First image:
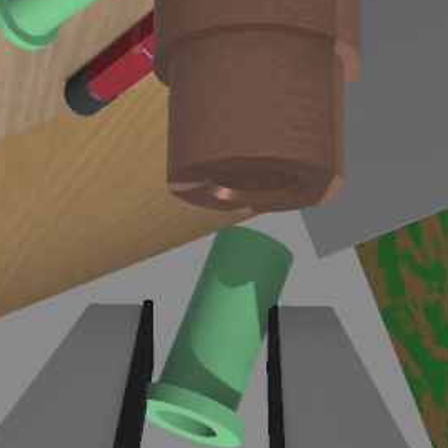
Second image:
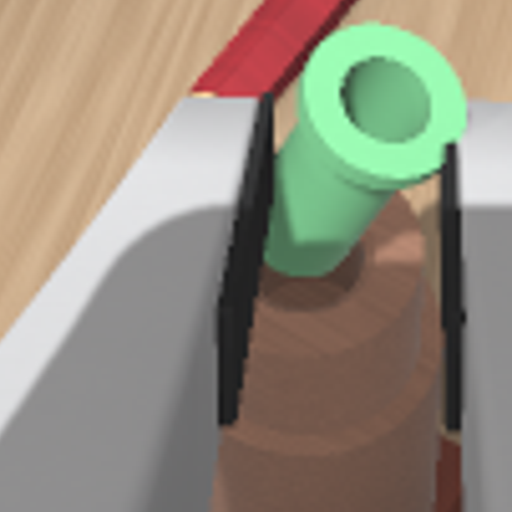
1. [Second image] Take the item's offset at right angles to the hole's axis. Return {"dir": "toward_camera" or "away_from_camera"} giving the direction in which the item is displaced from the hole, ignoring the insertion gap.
{"dir": "toward_camera"}

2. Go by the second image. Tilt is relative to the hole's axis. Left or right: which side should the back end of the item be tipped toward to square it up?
Left

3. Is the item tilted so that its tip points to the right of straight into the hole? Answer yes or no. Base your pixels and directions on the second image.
no

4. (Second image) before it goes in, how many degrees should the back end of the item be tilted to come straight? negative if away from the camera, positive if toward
-8°
